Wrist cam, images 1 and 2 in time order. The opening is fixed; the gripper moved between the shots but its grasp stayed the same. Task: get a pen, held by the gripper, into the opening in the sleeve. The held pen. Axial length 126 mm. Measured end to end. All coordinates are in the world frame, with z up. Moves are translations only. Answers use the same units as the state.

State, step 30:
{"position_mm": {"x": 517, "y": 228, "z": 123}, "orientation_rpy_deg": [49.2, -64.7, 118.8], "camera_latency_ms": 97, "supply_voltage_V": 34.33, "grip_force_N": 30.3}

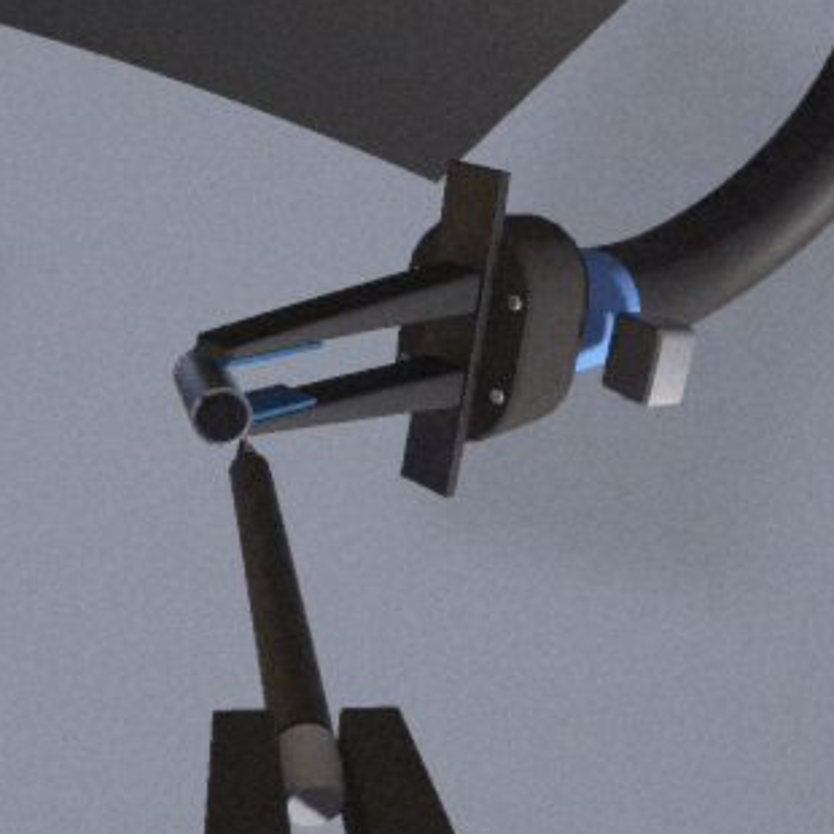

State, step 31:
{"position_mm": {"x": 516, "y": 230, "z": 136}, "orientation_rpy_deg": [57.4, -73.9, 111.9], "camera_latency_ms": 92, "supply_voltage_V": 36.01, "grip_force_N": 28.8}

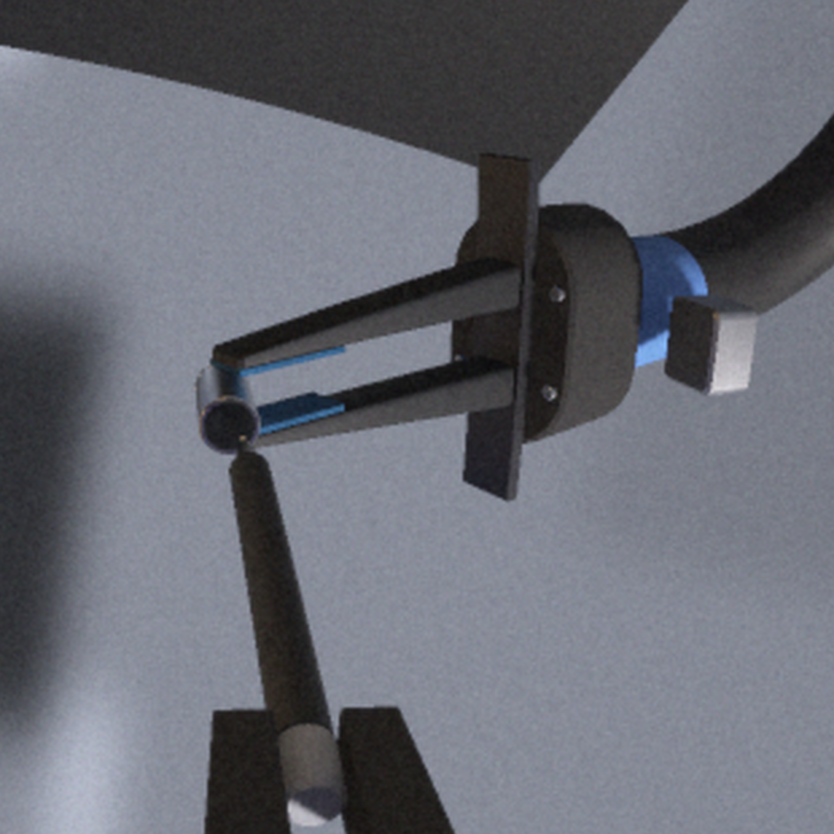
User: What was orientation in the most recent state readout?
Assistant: [57.4, -73.9, 111.9]
